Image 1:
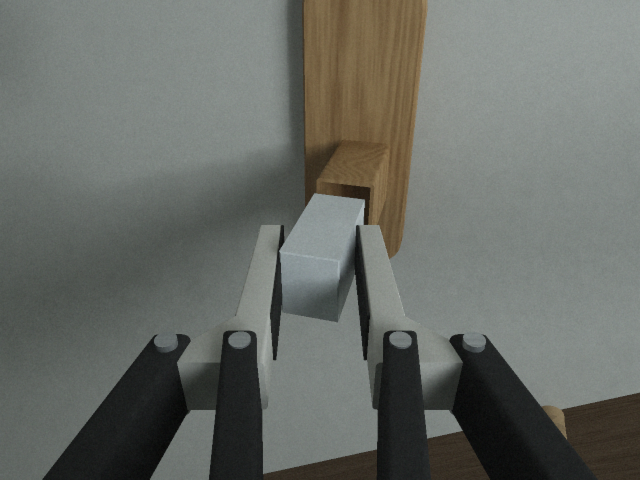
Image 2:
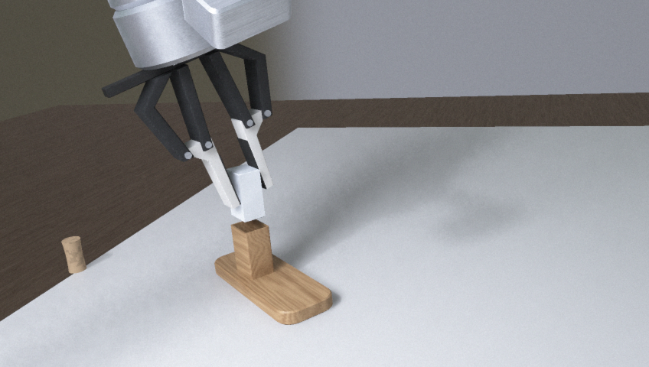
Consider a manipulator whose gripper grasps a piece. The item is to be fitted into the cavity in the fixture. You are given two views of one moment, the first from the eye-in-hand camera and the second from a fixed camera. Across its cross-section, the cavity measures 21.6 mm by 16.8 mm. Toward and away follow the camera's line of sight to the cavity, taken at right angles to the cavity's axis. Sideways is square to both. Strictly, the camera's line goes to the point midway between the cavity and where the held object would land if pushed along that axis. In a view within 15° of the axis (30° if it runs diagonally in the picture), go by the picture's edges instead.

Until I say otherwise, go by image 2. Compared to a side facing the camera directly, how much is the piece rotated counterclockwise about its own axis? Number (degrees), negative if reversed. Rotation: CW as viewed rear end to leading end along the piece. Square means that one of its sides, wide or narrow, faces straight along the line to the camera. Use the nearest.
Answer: 25.2
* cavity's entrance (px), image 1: [344, 213]
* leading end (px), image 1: [338, 224]
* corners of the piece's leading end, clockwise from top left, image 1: [314, 192], [364, 199], [361, 254], [314, 247]
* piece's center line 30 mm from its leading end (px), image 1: [314, 277]
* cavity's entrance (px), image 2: [249, 225]
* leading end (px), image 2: [248, 215]
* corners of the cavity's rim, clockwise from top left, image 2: [232, 224], [252, 218], [267, 226], [246, 233]
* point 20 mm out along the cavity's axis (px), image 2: [246, 199]
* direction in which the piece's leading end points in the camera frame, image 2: [0.08, 0.95, 0.30]
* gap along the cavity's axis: 8 mm
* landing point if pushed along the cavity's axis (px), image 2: [249, 225]
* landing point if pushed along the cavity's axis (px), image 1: [343, 213]
